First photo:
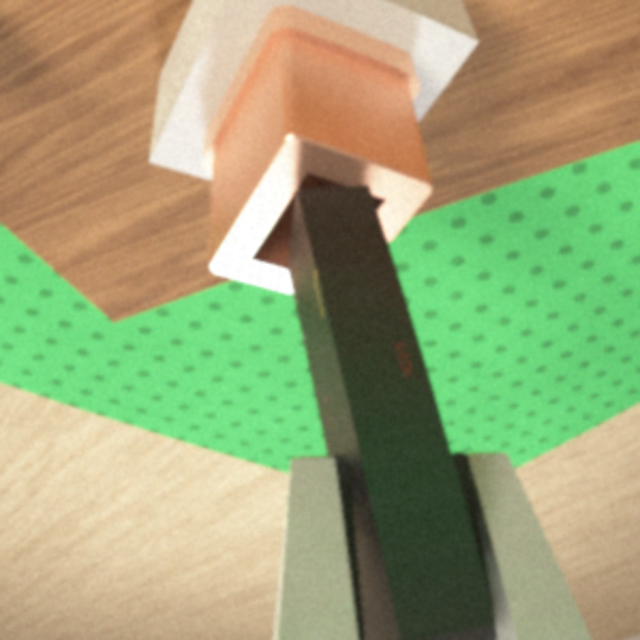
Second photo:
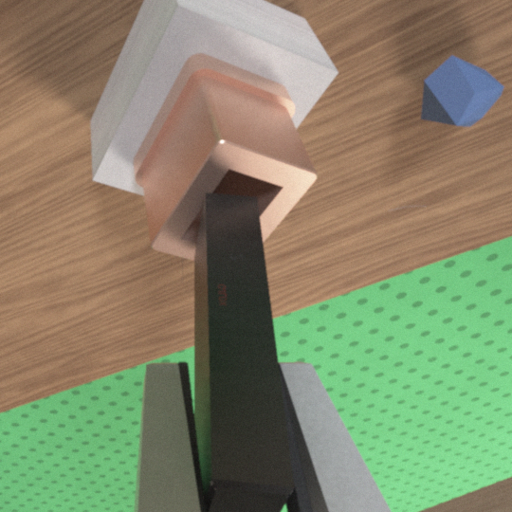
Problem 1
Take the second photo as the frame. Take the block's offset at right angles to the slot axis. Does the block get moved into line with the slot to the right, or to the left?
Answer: right

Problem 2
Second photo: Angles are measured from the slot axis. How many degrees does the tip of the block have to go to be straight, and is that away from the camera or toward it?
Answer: 5.3°, toward the camera

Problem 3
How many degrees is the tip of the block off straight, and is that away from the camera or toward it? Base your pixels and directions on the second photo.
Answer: 5.3°, away from the camera

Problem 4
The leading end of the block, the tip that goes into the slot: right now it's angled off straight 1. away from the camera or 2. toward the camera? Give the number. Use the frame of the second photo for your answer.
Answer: 1

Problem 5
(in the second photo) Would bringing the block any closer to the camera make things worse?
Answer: No

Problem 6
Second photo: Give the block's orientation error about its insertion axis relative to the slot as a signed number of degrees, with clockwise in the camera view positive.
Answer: -21.6°

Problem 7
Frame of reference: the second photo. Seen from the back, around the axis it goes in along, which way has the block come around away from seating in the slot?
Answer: Counterclockwise

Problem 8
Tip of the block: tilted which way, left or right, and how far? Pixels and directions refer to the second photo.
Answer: 7.0° to the right
